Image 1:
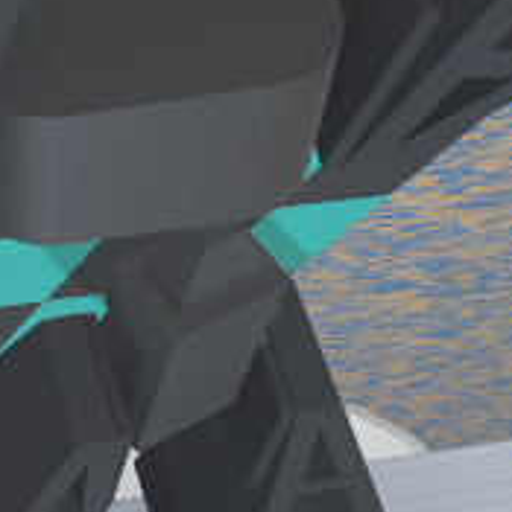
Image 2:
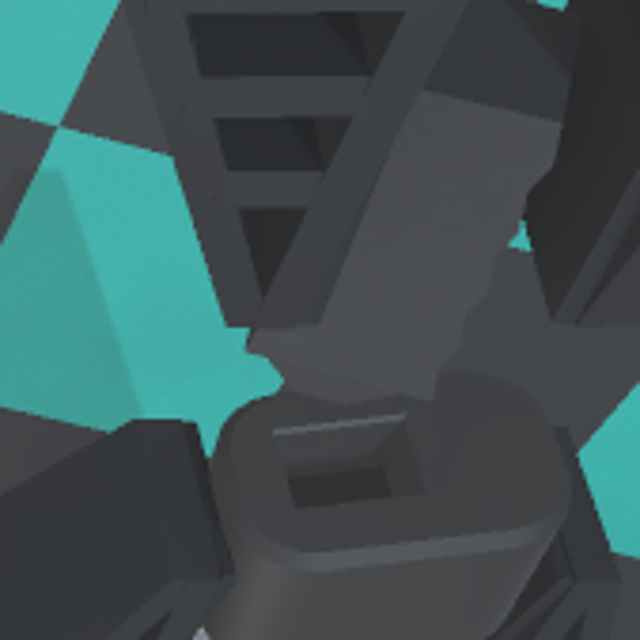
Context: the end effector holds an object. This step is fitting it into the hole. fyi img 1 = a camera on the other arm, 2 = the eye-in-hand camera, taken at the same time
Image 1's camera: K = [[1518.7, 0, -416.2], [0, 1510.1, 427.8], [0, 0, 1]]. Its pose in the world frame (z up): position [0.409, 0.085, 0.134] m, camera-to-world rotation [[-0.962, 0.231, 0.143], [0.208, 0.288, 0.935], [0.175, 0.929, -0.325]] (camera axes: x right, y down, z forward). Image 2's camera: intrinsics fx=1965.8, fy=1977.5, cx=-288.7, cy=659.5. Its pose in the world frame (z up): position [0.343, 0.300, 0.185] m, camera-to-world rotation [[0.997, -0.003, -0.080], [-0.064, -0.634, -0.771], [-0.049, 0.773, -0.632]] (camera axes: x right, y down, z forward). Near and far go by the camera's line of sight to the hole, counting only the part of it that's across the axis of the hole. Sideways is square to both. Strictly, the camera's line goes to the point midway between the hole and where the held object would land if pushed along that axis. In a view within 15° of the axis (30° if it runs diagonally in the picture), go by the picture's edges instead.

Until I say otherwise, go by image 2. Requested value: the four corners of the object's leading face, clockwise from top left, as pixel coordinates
(299, 366), (351, 380), (345, 405), (293, 391)

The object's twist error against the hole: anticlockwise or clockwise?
The twist error is clockwise.

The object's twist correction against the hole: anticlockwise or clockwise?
The twist correction is anticlockwise.

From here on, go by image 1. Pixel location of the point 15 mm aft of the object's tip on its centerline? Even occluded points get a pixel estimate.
(184, 322)

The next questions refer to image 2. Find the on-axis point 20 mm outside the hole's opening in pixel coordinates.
(420, 284)

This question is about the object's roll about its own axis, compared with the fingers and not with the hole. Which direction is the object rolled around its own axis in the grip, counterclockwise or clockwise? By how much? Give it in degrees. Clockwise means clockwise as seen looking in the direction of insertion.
19.6 deg clockwise

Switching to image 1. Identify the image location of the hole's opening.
(171, 152)

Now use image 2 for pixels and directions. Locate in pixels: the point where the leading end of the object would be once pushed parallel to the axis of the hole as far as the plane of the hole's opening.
(291, 474)

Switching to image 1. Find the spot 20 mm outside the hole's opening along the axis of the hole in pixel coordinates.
(152, 293)

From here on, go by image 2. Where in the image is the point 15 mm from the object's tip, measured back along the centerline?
(389, 229)

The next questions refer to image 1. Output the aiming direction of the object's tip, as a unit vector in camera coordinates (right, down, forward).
[-0.17, -0.45, -0.88]

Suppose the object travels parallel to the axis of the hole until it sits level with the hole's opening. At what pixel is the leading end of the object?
(231, 148)

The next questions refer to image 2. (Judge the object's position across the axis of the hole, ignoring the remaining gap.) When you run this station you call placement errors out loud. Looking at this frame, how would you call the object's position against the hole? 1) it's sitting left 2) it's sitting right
1

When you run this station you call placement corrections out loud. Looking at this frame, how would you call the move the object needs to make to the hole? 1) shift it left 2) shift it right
2

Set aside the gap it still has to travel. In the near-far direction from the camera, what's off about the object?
It's too near the camera.

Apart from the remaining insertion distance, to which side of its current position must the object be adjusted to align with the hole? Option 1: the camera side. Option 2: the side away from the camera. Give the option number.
2

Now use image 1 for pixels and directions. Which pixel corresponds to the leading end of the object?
(215, 230)

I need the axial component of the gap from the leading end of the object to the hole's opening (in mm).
11

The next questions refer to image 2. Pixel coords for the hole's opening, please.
(350, 461)

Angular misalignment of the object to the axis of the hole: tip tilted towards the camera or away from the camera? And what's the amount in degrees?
3.9 deg towards

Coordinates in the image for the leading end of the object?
(322, 385)

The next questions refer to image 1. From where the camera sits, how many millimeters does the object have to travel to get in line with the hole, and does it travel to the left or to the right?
4 mm, to the left

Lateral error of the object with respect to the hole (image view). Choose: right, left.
Right
